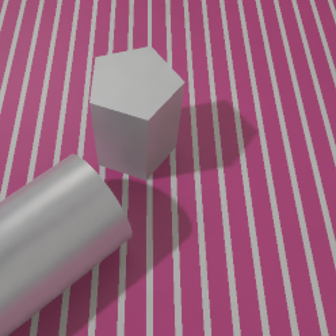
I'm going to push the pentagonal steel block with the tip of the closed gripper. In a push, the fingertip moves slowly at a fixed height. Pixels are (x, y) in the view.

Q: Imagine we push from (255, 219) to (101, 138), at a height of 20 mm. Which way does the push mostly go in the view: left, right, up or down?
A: left

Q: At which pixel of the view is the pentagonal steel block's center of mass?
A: (134, 115)

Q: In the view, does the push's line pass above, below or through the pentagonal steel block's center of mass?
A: Below it

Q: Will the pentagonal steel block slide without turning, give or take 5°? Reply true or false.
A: false
